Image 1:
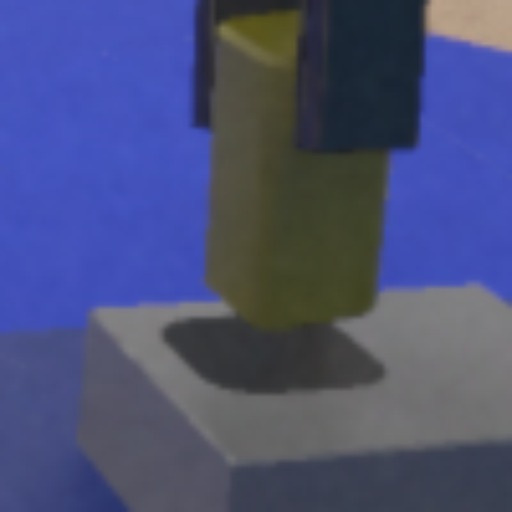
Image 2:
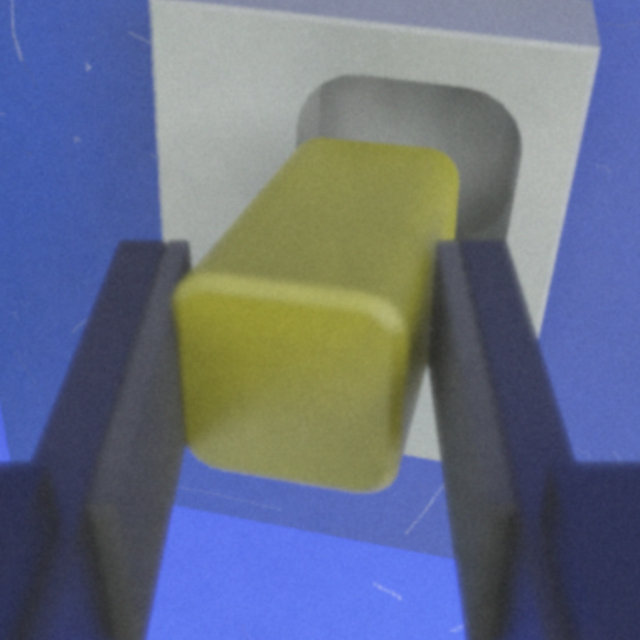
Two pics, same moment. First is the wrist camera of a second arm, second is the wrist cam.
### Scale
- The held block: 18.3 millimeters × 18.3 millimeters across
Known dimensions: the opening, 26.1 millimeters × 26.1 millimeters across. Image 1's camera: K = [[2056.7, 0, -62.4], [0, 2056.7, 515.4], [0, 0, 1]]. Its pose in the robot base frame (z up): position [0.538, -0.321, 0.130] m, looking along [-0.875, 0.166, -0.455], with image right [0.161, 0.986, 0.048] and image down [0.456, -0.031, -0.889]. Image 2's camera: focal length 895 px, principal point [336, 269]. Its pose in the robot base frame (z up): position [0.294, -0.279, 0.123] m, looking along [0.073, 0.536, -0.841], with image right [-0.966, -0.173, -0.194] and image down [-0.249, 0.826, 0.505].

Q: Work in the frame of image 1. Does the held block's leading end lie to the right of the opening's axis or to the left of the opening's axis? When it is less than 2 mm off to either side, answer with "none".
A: none
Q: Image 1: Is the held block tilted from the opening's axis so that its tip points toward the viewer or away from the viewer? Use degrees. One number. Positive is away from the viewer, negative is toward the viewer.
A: 4
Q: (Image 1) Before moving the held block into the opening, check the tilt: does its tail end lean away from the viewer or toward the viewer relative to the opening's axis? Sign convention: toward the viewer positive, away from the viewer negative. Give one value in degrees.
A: 4
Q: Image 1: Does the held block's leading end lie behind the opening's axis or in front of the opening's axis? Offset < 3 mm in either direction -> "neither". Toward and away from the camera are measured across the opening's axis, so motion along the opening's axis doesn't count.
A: neither
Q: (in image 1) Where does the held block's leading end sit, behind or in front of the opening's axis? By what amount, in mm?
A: in front, 1.8 mm
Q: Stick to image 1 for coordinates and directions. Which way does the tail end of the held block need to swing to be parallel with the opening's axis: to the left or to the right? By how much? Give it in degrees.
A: right, 3°
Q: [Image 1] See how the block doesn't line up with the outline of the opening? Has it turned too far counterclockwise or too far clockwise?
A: counterclockwise
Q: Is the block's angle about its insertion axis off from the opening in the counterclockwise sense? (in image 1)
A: Yes.
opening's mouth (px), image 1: [271, 351]
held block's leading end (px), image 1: [288, 298]
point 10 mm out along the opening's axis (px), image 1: [280, 280]
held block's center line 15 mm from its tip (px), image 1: [296, 189]
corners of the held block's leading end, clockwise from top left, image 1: [203, 283], [314, 265], [376, 314], [260, 334]
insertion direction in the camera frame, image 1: [-0.05, 0.89, 0.45]
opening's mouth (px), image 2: [402, 187]
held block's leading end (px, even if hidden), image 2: [373, 218]
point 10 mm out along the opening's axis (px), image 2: [390, 226]
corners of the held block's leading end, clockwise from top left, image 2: [301, 141], [452, 155], [441, 293], [301, 275]
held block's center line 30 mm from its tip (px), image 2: [301, 359]
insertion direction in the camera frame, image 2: [0.19, -0.51, 0.84]
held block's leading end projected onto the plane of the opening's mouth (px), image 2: [384, 187]
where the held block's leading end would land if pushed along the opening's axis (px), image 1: [280, 357]
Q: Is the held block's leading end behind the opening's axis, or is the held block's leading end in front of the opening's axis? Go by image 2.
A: behind
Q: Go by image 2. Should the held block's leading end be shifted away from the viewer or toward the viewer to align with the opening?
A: toward
